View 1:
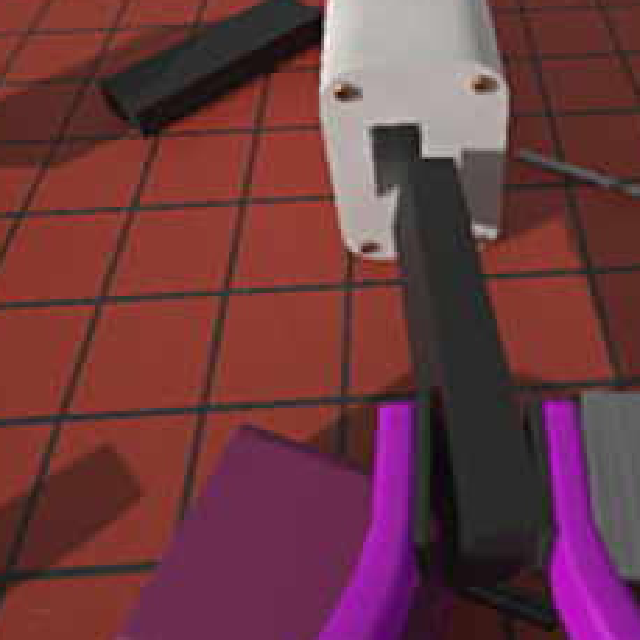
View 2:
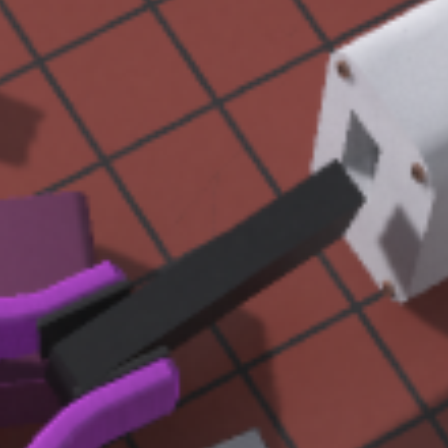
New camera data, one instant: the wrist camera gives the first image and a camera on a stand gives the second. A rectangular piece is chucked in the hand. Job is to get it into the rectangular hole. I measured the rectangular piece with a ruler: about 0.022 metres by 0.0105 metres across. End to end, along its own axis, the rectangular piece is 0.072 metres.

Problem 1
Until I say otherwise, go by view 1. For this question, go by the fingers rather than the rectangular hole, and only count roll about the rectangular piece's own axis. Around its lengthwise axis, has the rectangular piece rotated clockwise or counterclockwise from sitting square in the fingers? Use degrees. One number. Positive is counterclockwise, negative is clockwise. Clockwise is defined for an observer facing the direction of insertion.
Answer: -11
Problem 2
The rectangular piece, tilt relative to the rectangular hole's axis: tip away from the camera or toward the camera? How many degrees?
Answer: 0°
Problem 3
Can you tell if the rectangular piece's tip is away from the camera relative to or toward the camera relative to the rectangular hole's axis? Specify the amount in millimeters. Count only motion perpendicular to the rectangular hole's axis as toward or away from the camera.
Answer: Away, 2 mm
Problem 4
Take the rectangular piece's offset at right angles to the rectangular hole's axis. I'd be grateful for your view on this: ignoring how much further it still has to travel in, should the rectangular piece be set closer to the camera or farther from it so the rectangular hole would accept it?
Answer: closer
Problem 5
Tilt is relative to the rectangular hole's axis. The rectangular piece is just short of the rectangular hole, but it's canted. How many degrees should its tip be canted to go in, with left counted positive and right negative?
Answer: -5°
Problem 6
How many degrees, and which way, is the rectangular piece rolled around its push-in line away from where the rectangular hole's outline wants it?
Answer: 11° clockwise.
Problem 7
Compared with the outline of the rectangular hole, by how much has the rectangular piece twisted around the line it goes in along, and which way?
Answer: Clockwise, 11°.
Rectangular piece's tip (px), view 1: (422, 194)
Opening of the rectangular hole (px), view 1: (398, 162)
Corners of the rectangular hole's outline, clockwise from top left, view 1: (368, 125), (421, 122), (425, 195), (377, 198)
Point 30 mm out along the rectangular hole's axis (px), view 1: (402, 272)
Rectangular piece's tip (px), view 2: (340, 197)
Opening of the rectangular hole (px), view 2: (360, 157)
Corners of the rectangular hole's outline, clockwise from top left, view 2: (351, 108), (380, 149), (368, 205), (340, 165)
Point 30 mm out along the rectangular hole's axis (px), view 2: (239, 223)
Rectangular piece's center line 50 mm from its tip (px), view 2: (149, 325)
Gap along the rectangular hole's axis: 8 mm
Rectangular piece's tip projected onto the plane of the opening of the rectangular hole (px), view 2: (371, 180)
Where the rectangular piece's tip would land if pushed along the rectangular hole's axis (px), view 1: (420, 168)
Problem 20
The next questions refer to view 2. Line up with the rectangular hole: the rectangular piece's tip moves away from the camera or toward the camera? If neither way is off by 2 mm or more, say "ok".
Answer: ok
